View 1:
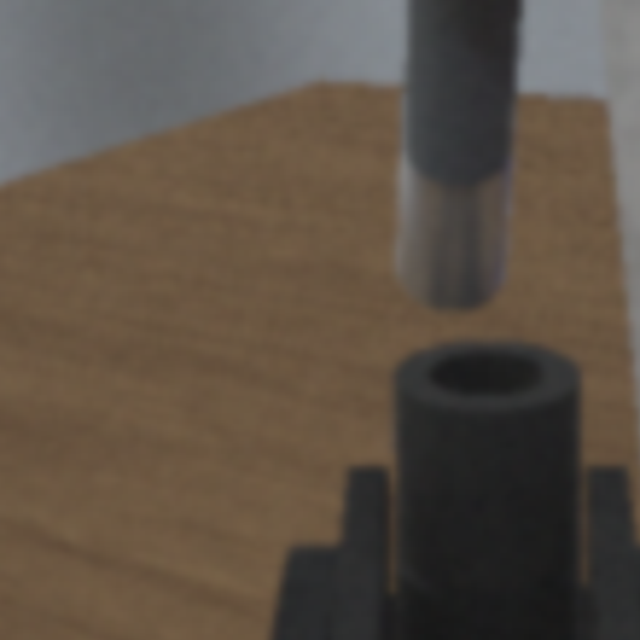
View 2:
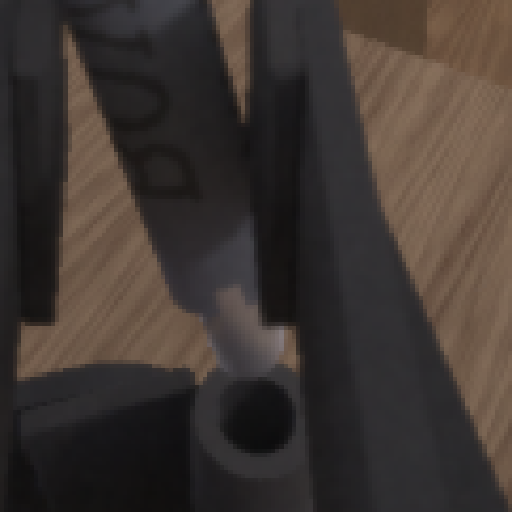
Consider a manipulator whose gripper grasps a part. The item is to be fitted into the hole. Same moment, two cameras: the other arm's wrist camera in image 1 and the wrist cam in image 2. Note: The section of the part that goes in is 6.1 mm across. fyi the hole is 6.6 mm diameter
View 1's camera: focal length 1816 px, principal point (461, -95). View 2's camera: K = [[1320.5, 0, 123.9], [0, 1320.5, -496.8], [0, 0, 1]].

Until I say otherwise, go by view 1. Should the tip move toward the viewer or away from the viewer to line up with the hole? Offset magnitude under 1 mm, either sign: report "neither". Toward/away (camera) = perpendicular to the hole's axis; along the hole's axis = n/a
neither
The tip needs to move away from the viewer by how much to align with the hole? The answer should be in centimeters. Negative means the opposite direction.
0.02
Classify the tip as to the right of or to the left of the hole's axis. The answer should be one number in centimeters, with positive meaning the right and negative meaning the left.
-0.20
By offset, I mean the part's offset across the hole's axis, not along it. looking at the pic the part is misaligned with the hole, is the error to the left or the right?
to the left
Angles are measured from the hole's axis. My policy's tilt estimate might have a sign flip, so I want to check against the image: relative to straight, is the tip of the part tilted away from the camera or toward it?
The tip is tilted away from the camera.
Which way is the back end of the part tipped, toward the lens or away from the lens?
Toward the lens
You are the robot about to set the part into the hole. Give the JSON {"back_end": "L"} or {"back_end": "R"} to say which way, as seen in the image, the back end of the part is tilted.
{"back_end": "R"}
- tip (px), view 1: (450, 285)
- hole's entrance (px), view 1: (487, 373)
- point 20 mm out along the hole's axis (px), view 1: (484, 17)
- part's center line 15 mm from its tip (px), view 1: (463, 39)
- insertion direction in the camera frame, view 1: [0.01, 0.99, 0.12]
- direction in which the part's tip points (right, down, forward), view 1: [-0.05, 0.93, 0.36]
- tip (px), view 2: (250, 347)
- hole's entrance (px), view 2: (256, 414)
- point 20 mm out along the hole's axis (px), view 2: (262, 231)
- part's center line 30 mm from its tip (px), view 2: (166, 94)
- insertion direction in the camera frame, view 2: [0.01, 0.94, 0.33]
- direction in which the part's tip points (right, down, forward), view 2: [0.25, 0.88, 0.40]
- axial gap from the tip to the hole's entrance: 0.51 cm
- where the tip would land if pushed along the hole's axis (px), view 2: (249, 391)
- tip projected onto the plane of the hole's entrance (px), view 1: (451, 374)
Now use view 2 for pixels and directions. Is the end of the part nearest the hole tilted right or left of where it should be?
right
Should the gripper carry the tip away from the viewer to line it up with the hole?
no
